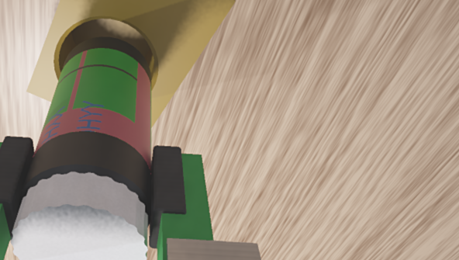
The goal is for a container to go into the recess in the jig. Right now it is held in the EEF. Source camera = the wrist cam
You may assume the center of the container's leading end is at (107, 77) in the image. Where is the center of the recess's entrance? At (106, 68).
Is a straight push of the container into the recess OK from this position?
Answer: Yes. It's lined up and straight, so slide it straight in.
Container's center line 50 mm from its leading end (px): (96, 145)
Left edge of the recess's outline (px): (58, 58)
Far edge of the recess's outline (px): (99, 108)
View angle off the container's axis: 30 degrees
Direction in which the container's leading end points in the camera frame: [0.02, -0.68, 0.73]
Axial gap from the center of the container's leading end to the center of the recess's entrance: 7.3 mm
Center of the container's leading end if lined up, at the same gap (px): (104, 76)
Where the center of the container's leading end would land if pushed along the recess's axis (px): (108, 69)
